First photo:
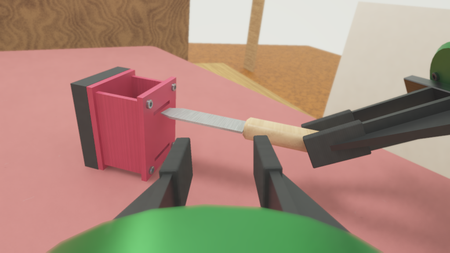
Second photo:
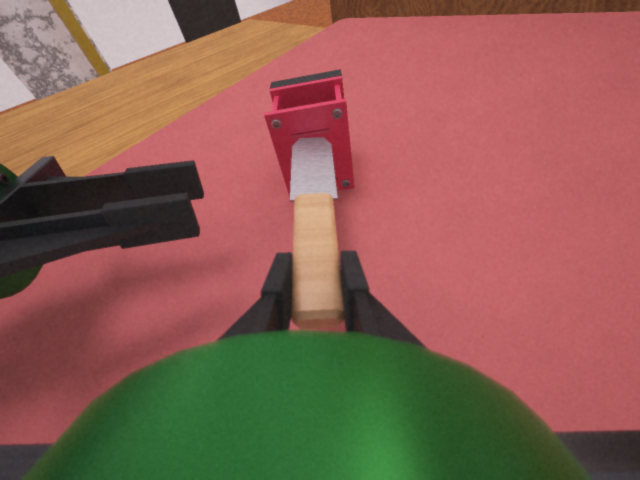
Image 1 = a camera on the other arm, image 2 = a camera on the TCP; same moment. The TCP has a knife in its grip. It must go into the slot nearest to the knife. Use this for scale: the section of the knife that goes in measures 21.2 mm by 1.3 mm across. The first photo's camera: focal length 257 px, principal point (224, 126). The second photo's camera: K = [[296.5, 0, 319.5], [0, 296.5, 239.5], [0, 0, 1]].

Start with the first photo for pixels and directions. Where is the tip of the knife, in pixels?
(165, 110)
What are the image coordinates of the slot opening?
(162, 107)
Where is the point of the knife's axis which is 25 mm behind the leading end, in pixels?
(201, 118)
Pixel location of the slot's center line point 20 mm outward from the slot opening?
(191, 113)
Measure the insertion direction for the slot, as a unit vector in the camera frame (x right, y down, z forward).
[-0.96, -0.20, 0.17]
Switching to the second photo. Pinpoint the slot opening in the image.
(310, 133)
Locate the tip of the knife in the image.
(311, 138)
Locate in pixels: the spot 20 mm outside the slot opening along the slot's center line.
(310, 152)
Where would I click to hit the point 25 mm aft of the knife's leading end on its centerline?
(312, 164)
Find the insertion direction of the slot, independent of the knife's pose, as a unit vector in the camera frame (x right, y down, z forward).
[-0.02, -0.75, 0.67]
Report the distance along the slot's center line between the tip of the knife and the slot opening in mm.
2.0 mm
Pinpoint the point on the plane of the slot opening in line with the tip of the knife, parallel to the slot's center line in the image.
(311, 136)
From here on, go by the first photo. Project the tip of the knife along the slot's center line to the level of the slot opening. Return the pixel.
(162, 110)
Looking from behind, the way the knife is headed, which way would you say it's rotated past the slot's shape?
Clockwise.
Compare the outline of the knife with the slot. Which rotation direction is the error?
Clockwise
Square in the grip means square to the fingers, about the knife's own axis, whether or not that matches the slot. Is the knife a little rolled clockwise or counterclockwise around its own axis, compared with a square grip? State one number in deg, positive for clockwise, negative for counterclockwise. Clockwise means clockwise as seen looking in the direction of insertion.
0
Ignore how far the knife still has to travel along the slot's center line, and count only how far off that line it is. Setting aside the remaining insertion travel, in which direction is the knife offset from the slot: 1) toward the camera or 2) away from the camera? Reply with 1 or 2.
2
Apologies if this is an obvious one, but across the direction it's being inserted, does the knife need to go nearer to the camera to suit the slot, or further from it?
nearer
